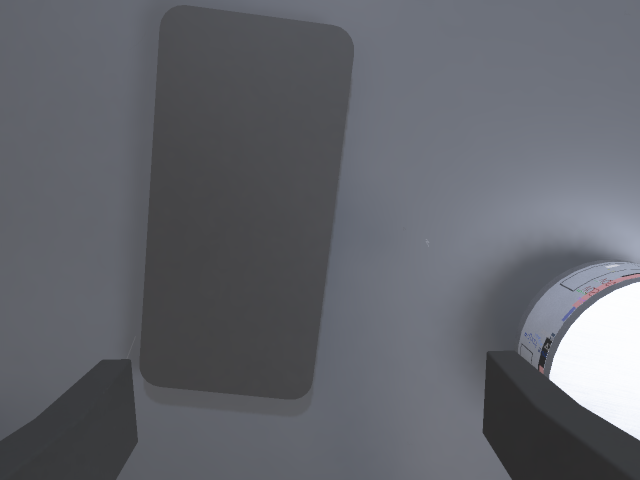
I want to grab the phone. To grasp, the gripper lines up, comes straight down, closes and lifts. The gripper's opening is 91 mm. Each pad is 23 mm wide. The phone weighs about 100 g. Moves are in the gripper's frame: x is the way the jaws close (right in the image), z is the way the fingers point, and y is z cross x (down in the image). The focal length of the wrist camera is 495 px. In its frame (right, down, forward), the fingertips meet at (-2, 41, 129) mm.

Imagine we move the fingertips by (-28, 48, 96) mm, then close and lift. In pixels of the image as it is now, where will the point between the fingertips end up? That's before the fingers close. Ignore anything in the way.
(250, 393)

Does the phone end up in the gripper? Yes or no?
No

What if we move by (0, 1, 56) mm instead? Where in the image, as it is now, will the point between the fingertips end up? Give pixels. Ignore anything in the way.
(309, 325)

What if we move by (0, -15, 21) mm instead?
(309, 316)

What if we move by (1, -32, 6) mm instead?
(312, 270)

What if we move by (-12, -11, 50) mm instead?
(275, 299)

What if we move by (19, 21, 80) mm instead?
(355, 350)

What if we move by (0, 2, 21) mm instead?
(310, 371)

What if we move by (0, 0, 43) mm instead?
(310, 336)
